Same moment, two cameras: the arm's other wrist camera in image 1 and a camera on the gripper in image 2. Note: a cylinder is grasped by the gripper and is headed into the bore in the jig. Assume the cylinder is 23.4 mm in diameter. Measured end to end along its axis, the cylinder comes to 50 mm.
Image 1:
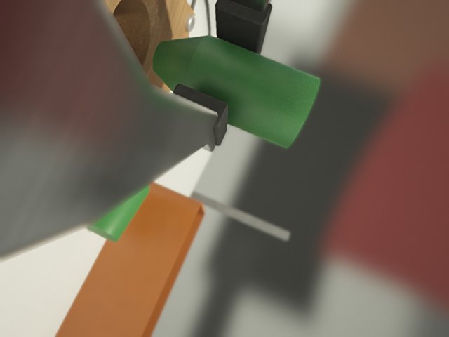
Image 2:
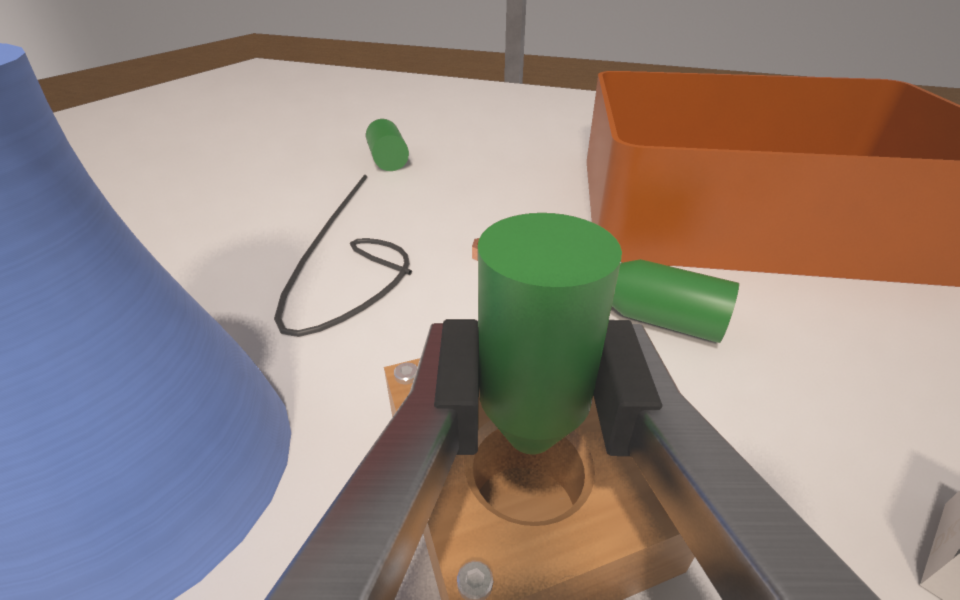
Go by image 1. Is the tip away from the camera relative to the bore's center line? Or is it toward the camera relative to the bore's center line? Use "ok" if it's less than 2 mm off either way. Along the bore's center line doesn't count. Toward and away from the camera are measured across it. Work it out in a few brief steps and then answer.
Image 1: tip at [160, 57], bore at [134, 45]
Image 2: tip at [530, 434], bore at [528, 462]
Let g be the gap along the axis, d the offset away from image 1's camera, and s the offset downward in image 1
s ≈ 0.5 mm
In image 1 it looks 8.2 mm out along the axis: 0.87 g + 0.49 d = 8.2
In image 2 it looks -0.2 mm across the axis (right is positive): -0.55 d + 0.83 s = -0.2
Solving: g = 8.8 mm, d = 1.1 mm
Answer: ok
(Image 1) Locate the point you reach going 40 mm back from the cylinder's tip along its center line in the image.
[273, 103]
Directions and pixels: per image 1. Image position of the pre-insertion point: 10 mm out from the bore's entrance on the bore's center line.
[162, 56]
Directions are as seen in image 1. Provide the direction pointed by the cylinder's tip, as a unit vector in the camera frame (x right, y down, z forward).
[-0.92, -0.39, 0.05]
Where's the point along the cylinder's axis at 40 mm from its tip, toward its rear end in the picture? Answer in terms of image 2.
[544, 292]
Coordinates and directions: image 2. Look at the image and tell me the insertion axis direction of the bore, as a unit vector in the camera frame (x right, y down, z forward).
[0.00, 0.80, 0.61]
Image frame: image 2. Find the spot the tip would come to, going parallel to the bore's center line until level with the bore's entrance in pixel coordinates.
[528, 457]
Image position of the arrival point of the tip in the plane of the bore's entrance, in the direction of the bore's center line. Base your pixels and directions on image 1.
[136, 47]
